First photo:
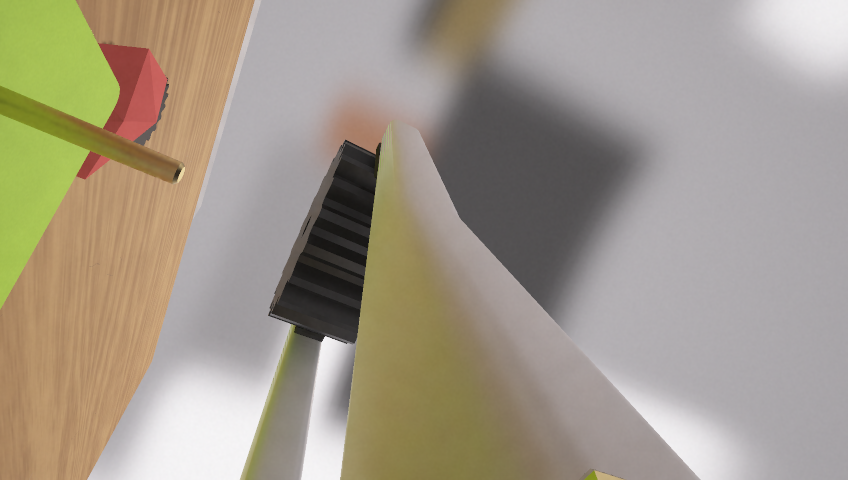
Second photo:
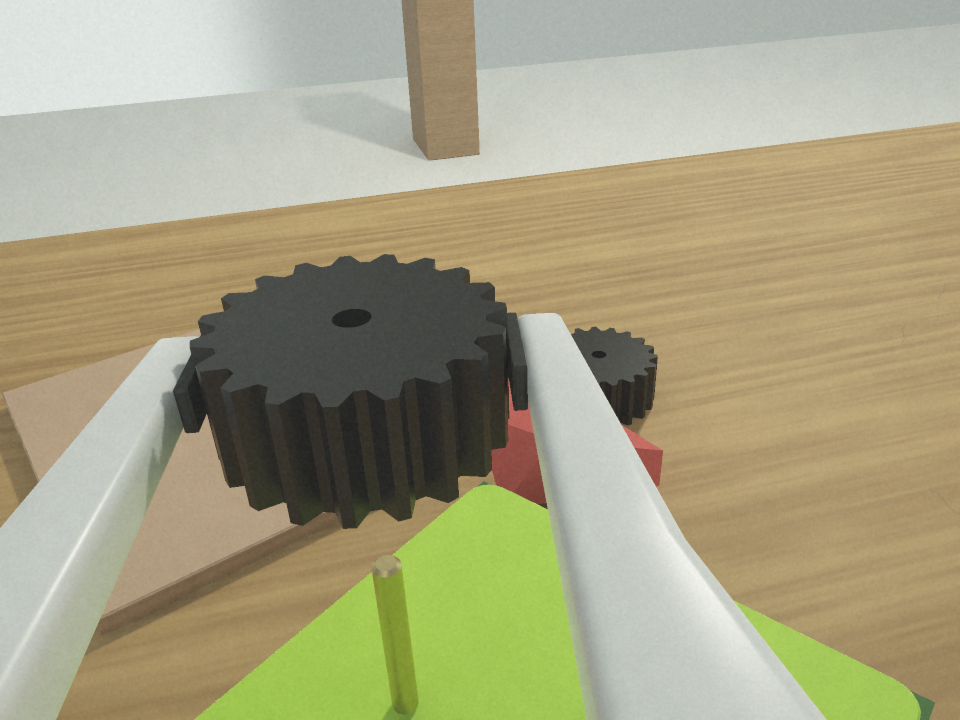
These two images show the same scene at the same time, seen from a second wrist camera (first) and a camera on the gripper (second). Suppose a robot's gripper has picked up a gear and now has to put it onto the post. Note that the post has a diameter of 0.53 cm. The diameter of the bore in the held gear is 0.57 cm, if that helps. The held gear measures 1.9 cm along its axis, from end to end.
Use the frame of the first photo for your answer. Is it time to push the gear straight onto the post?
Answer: Yes. It's lined up and straight, so push it straight on.
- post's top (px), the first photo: (181, 174)
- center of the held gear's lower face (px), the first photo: (306, 226)
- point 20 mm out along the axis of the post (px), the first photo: (270, 211)
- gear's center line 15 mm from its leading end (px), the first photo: (364, 250)
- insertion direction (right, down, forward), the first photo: [-0.88, -0.38, -0.28]
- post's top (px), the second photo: (386, 563)
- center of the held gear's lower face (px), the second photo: (366, 428)
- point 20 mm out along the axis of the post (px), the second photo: (373, 472)
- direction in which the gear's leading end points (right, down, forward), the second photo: [0.04, 0.85, 0.52]
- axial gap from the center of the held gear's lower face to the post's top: 29 mm
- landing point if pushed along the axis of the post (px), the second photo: (385, 563)
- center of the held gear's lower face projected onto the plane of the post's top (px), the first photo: (181, 174)
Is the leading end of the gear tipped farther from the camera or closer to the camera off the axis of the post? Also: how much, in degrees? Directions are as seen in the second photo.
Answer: 0 degrees
